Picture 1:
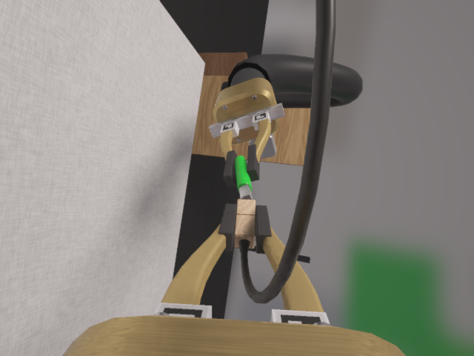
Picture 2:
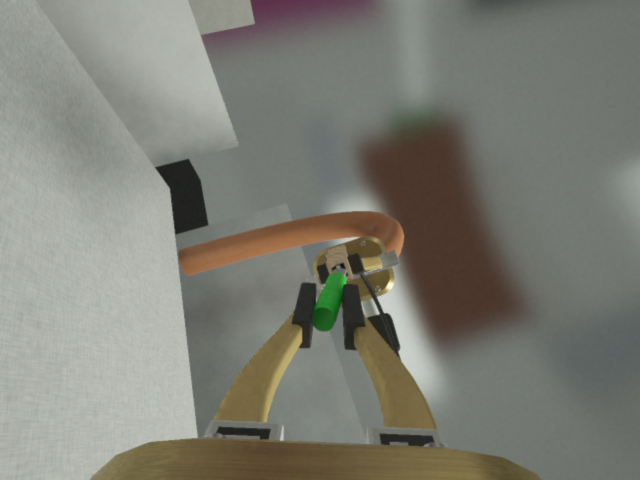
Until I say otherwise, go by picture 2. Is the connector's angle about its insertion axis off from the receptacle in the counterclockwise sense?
No.
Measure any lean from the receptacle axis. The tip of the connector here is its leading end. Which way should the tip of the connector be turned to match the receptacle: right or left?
Left
